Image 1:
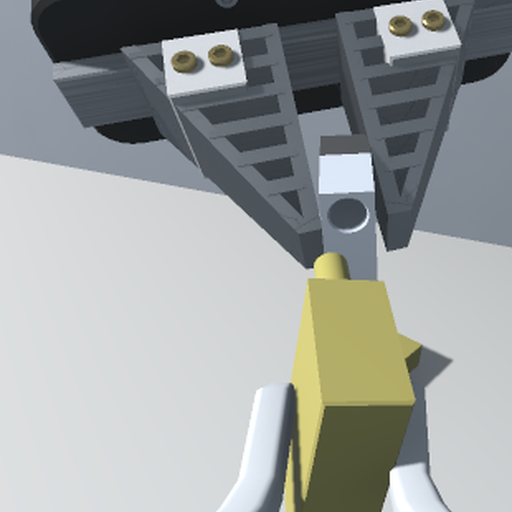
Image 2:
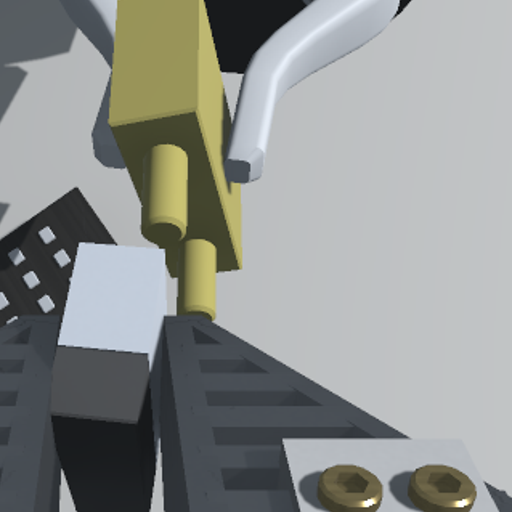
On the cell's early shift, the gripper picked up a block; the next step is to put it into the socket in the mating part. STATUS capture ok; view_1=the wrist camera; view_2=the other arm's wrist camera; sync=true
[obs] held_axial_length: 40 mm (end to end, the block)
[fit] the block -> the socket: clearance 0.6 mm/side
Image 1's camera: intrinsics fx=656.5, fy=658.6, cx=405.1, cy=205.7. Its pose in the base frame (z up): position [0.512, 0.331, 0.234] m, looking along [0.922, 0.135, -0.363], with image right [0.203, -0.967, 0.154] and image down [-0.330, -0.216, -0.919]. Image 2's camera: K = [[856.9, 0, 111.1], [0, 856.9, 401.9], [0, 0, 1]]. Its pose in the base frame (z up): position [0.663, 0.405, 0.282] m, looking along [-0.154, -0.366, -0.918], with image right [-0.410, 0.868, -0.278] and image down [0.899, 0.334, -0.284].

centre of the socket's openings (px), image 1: (351, 260)
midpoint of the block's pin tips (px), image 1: (322, 309)
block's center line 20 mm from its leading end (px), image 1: (332, 387)
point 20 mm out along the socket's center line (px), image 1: (353, 328)
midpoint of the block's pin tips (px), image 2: (181, 279)
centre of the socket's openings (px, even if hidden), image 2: (129, 318)
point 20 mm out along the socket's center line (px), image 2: (148, 208)
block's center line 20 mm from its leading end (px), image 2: (183, 176)
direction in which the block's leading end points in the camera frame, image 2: [-0.05, 0.89, -0.45]
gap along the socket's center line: 10.1 mm
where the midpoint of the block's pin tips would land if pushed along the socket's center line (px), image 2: (172, 336)
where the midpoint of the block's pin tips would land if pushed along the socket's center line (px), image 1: (322, 276)
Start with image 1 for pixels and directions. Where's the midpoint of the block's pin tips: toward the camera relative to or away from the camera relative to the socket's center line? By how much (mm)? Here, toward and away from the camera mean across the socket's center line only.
away, 4.2 mm
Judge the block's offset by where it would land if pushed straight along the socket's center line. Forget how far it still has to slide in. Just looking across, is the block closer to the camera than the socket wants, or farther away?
farther away
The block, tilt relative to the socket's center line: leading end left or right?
left
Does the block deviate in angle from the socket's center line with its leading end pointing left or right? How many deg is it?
left, 6°
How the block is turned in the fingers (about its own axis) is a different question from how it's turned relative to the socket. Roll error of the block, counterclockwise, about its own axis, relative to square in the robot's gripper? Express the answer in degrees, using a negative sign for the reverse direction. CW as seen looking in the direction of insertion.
-12
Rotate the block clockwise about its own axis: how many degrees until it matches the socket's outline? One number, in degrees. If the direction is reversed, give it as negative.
-12
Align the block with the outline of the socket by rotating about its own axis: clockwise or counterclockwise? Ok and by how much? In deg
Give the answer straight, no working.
counterclockwise, 12°
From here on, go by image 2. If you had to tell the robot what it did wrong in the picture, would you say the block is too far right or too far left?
I'd say it's too far right.
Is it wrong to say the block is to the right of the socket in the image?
No
